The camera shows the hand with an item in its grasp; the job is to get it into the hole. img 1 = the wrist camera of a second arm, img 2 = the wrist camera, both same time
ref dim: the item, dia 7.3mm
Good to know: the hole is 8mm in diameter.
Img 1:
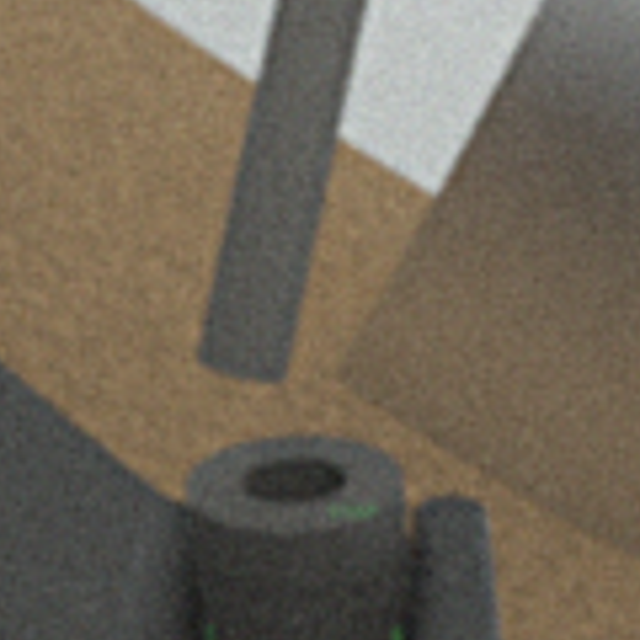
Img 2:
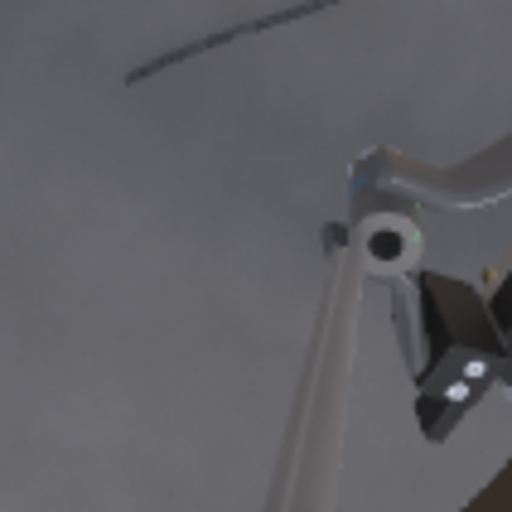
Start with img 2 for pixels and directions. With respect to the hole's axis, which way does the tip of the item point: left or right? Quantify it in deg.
Right, 2°

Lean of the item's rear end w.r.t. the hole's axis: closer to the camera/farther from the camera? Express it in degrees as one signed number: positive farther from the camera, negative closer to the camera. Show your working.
If it were straight, the item would be seen about 31° from end-on
It's seen about 13° from end-on
Its rear end leans 31 - 13 = 18° closer to the camera, so its tip points farther from the camera
Answer: -18

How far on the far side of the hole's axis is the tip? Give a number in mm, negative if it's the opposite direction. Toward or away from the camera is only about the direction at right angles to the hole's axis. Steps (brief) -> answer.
Img 2: tip at [348, 261], hole at [385, 245]
Img 1: tip at [241, 369], hole at [294, 480]
Let g be the gap along the axis, d the offset away from img 2's camera, and s the offset to the right in img 2
s ≈ -8.2 mm
In img 2 it looks 3.1 mm out along the axis: 0.5 g + 0.87 d + 0.03 s = 3.1
In img 1 it looks 9.2 mm out along the axis: 0.89 g - 0.19 d - 0.42 s = 9.2
Solving: g = 6.5 mm, d = 0.1 mm
Answer: +0.1
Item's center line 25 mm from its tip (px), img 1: [306, 68]
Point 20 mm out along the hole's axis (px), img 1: [272, 233]
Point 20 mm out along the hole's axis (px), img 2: [389, 293]
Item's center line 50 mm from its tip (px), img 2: [336, 324]
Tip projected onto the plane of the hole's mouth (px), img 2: [348, 246]
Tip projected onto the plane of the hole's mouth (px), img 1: [248, 441]
